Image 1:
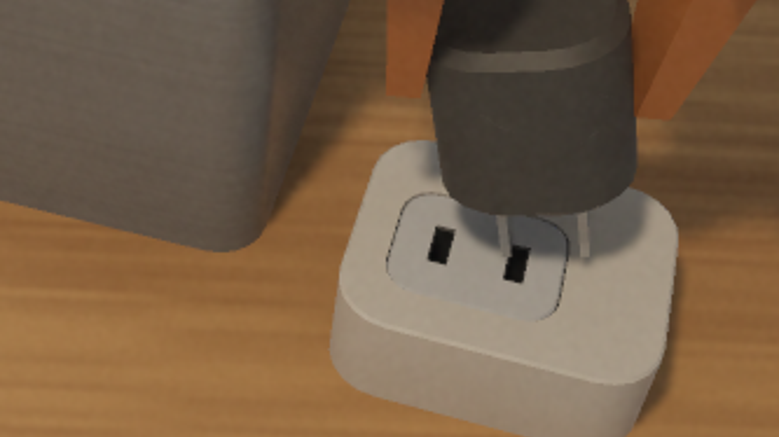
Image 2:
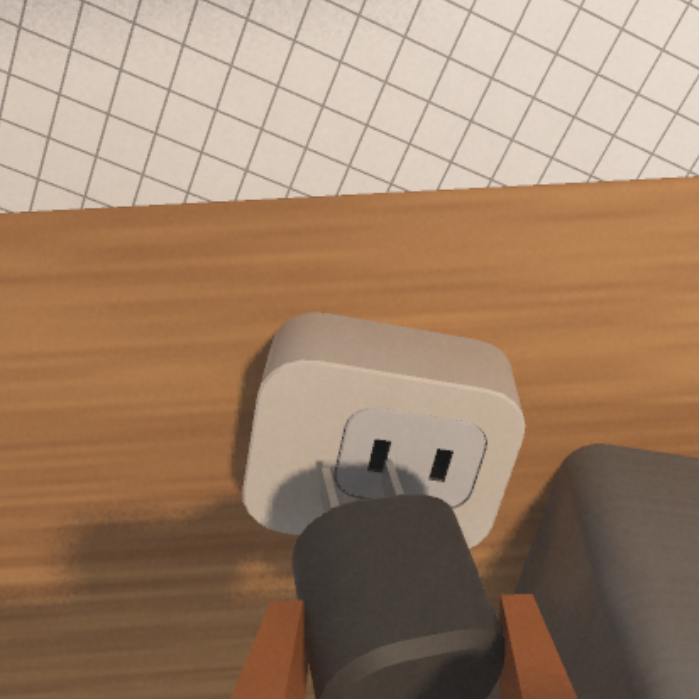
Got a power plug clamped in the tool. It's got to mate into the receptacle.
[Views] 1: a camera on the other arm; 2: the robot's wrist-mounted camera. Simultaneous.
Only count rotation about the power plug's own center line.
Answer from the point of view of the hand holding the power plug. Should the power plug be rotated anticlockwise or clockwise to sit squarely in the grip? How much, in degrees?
8.9° anticlockwise

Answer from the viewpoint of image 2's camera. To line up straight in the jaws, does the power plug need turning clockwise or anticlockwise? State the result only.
anticlockwise

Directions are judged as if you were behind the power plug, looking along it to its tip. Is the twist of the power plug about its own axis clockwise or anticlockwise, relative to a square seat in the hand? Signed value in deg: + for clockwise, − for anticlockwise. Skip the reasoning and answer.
8.9

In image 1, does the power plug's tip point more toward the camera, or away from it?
away
